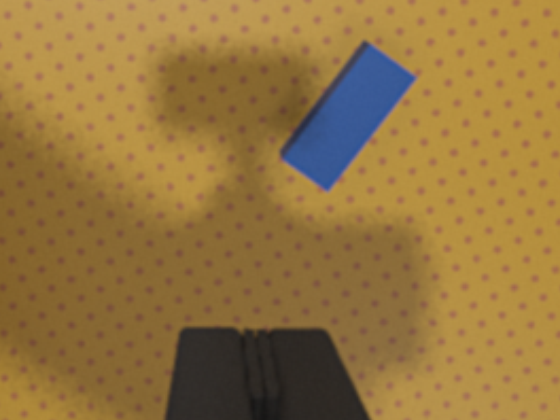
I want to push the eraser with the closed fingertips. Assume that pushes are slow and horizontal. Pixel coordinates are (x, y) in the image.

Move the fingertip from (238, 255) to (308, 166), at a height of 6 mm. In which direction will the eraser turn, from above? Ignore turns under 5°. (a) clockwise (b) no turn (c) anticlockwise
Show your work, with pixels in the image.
In the image, it goes mostly up.
The center of mass is at (346, 115).
The push's line passes through the center of mass.
Pushing up, through the center of mass, slides it with almost no turn.
Answer: b
